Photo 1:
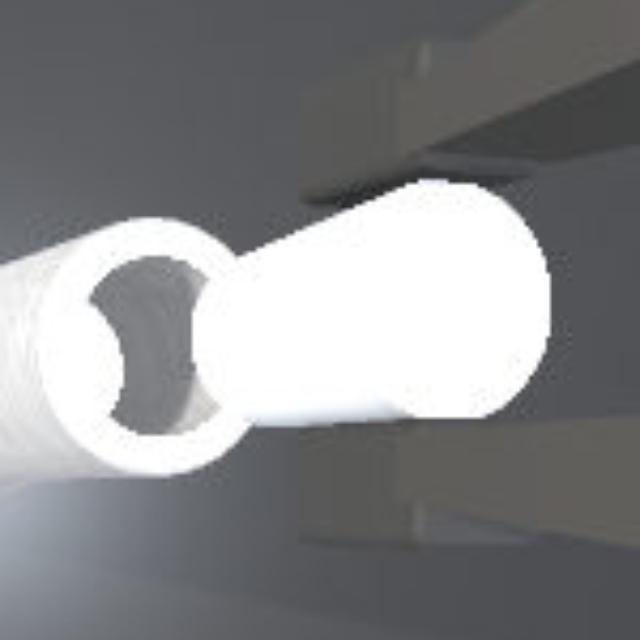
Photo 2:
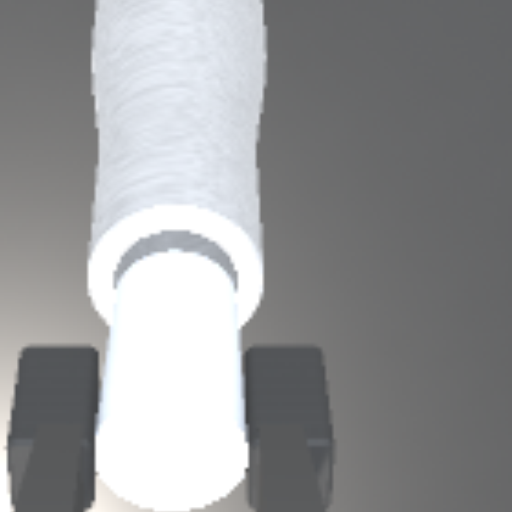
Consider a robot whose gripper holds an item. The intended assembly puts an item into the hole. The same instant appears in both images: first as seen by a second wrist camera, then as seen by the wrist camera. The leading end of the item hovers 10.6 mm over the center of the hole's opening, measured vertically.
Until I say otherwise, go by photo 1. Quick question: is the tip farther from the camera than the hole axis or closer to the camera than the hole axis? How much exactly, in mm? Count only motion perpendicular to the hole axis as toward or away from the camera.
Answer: 4.7 mm farther
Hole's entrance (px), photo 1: [160, 346]
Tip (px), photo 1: [272, 339]
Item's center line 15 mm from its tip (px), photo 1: [366, 318]
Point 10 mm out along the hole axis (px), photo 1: [213, 336]
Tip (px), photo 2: [175, 300]
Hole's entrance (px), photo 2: [175, 281]
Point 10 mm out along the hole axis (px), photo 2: [174, 331]
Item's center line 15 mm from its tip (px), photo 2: [172, 386]
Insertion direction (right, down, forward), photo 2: [0.00, -0.56, 0.83]
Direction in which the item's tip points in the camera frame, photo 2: [0.02, -0.59, 0.81]
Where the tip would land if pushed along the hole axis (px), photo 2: [176, 248]
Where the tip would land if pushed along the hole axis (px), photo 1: [212, 350]
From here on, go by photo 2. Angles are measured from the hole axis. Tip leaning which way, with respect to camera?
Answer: Toward the camera.
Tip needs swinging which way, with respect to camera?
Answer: Away from the camera.
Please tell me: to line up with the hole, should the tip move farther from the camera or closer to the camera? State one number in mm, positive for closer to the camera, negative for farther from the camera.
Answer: -4.9
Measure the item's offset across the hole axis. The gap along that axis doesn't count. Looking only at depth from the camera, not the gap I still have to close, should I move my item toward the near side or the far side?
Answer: Toward the far side.
